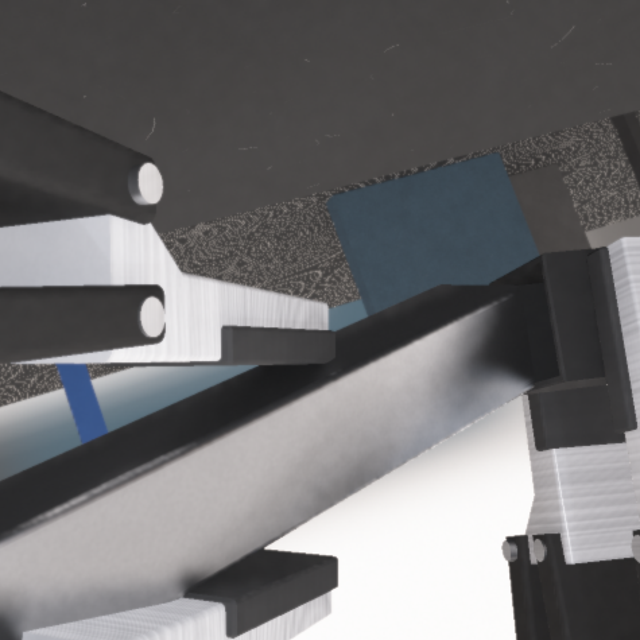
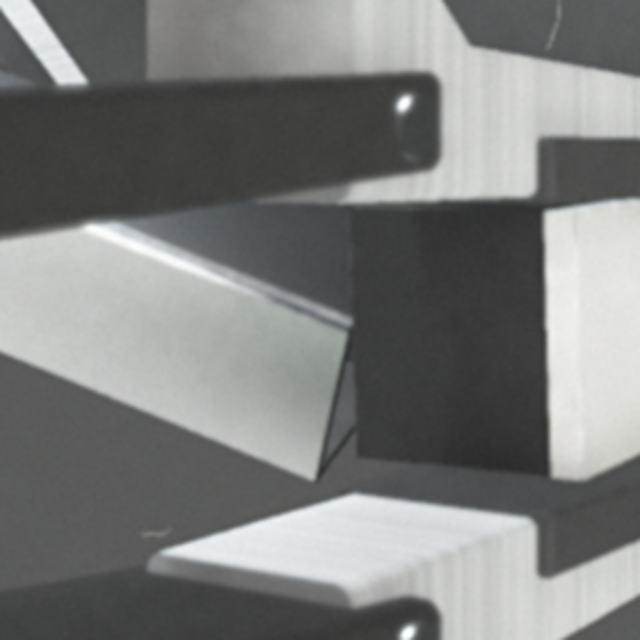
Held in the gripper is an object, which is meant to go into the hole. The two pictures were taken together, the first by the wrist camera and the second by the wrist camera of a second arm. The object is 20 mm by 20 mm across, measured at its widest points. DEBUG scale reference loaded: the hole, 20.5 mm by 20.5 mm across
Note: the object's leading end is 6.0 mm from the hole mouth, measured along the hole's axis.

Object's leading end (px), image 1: [484, 335]
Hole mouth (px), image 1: [523, 329]
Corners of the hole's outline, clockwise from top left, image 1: [491, 287], [540, 261], [560, 375], [508, 390]
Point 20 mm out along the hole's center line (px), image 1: [422, 340]
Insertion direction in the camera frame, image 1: [0.97, -0.11, 0.20]
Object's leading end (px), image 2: [372, 355]
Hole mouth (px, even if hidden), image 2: [420, 316]
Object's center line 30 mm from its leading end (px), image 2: [106, 249]
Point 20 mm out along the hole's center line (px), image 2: [260, 308]
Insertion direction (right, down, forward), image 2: [0.89, 0.00, -0.46]
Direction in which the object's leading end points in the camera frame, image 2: [0.93, 0.35, -0.13]
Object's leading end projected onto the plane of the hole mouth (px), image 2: [422, 359]
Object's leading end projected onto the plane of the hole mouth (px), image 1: [513, 332]
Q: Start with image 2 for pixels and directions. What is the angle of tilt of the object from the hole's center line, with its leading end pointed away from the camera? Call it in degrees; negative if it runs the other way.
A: 22
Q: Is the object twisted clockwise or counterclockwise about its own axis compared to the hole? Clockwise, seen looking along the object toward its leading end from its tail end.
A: Clockwise
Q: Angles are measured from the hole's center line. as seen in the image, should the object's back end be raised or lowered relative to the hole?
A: it should be lowered.
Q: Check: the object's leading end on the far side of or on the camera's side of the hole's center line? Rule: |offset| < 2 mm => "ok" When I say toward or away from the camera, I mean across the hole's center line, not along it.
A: ok
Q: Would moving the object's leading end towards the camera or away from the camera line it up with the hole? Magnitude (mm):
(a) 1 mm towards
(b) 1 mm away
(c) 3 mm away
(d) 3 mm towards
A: a
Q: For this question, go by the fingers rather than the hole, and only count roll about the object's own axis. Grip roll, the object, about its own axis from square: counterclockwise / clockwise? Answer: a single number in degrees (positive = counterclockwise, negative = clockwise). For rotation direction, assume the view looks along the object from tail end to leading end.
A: -5
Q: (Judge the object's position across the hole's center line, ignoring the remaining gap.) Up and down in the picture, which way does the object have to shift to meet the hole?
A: Up
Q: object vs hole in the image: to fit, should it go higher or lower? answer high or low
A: high
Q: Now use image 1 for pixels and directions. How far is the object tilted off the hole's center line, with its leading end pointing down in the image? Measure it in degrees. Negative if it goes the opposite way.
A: -14
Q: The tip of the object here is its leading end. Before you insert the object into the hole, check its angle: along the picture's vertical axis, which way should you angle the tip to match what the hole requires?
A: Down
